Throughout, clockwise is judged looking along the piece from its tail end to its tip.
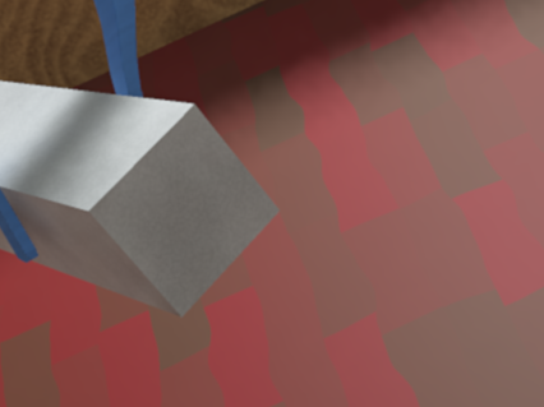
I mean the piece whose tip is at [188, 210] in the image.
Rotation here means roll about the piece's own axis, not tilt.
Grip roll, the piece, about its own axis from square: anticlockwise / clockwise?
Clockwise
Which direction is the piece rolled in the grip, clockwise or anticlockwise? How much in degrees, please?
16 degrees clockwise
